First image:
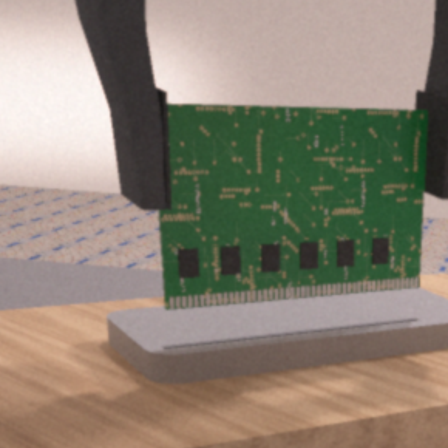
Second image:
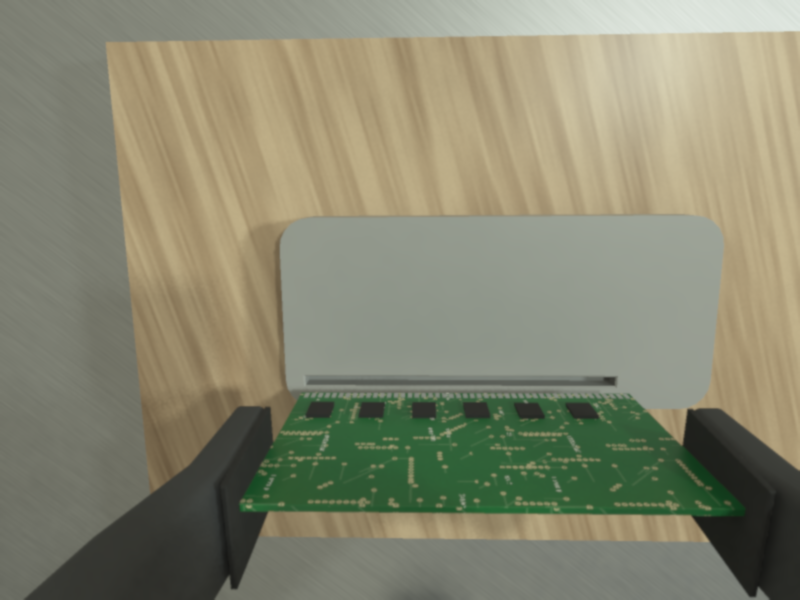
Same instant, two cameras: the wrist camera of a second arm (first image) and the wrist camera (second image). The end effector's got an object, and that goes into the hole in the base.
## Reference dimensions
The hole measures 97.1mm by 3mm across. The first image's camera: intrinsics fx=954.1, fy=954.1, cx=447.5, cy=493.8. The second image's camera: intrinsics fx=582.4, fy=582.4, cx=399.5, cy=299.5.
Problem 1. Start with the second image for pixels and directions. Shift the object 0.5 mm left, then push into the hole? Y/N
Yes. It's already straight, so go ahead.
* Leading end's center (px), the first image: [301, 297]
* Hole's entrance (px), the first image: [300, 332]
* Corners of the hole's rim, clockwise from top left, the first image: [165, 345], [412, 318], [417, 320], [169, 348]
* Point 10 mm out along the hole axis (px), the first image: [300, 304]
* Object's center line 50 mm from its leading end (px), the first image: [300, 144]
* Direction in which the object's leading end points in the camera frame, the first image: [-0.06, 0.90, 0.42]
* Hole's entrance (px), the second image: [459, 381]
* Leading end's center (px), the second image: [463, 395]
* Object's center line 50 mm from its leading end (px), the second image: [482, 480]
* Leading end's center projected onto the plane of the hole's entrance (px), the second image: [461, 381]
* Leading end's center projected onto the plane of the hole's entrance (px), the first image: [301, 332]
